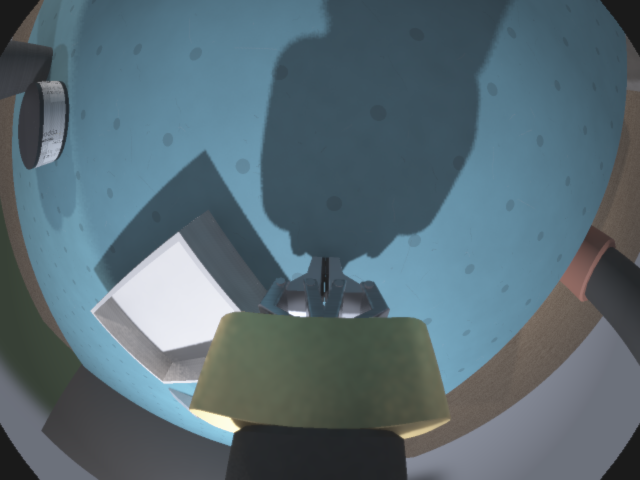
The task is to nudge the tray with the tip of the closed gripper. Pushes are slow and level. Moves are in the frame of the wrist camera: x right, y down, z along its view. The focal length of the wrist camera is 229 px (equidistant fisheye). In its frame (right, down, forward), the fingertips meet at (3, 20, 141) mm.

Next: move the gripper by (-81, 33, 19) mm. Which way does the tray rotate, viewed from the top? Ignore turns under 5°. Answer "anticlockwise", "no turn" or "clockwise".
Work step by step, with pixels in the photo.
The push goes from (325, 272) to (219, 308).
In the photo, it goes mostly left.
The center of mass is at (176, 322). Projected to the push's height, it's at (178, 318).
The push's line passes through the center of mass.
Pushing left, through the center of mass, slides it with almost no turn.
Answer: no turn
